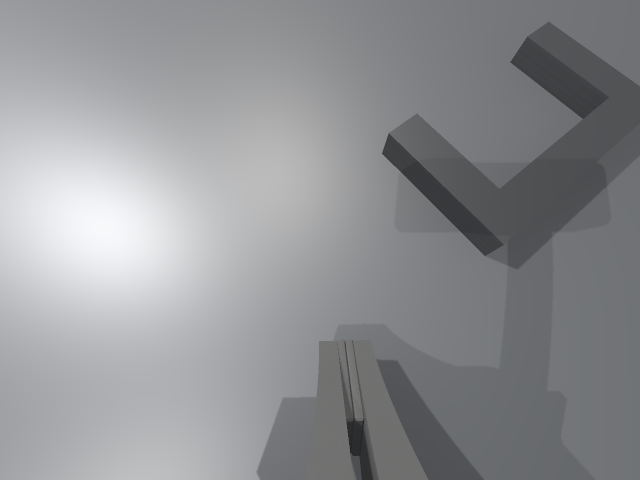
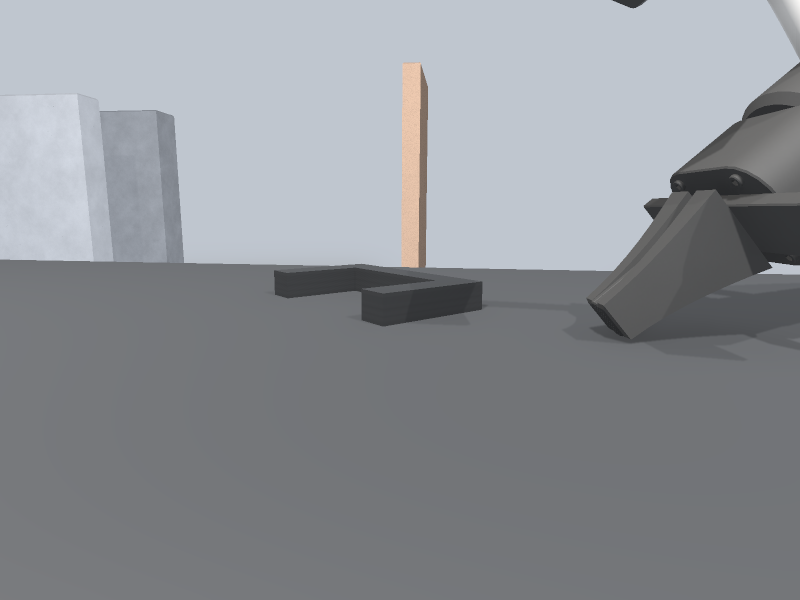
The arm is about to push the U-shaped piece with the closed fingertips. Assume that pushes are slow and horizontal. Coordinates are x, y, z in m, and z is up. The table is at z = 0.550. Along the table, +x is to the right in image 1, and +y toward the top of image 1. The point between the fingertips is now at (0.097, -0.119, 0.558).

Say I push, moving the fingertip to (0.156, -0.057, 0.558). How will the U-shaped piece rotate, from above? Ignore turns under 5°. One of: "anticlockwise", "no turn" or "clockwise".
no turn

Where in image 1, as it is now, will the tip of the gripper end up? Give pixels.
(483, 193)

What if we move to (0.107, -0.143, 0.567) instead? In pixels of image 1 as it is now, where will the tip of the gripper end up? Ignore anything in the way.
(380, 443)

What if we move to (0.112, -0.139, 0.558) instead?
(391, 423)

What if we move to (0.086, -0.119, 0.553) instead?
(310, 357)
